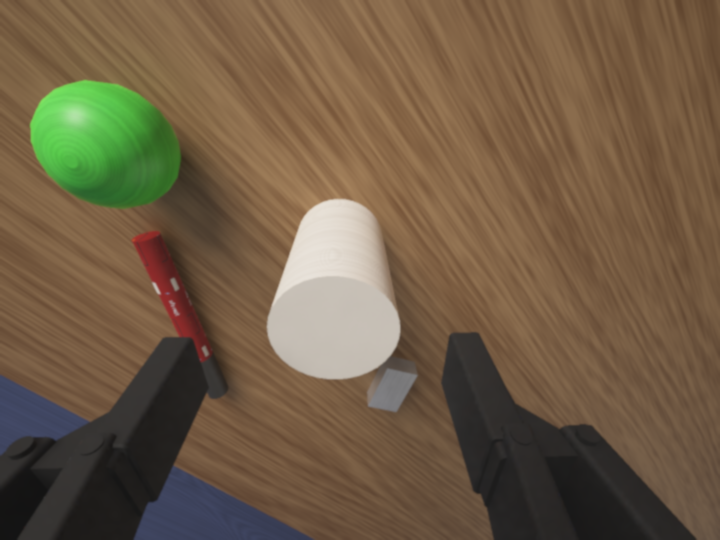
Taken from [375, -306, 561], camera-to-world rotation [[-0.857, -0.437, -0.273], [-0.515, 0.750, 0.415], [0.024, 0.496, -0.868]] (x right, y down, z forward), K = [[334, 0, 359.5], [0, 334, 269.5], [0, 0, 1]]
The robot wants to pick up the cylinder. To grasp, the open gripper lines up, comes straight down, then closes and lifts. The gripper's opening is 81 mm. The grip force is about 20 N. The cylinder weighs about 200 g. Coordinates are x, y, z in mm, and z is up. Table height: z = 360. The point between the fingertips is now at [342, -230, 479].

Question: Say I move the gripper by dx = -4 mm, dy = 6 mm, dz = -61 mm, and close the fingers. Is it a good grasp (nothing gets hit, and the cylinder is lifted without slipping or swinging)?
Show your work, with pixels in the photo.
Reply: Open fingertips: [253, 285] and [414, 283]
Their height above the table: 58 mm
Way in: clear.
The fingers overlap it by 35 mm from their tips.
Width at the pads: 54 mm
Once gripped, the pads press on it head-on.
Weight: about 200 g
Center of mass: [337, 276], 2 mm horizontally from the middle of where it's gripped
The pads can hold that.
Answer: Yes

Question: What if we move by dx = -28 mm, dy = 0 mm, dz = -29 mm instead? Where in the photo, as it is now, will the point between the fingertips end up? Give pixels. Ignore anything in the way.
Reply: [385, 335]

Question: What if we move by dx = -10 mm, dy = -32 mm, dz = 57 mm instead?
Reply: [456, 526]

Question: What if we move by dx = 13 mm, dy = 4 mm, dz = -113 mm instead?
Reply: [315, 224]

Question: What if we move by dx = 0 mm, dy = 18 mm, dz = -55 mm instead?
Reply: [315, 303]
